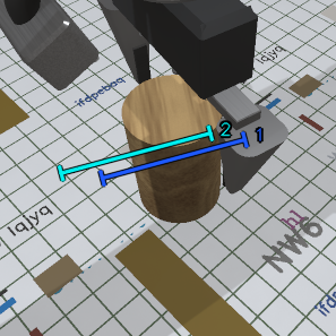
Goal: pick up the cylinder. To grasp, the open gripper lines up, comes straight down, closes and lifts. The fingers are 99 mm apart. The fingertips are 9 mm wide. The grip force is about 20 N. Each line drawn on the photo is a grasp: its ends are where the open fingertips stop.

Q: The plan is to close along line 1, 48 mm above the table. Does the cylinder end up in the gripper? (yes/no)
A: yes
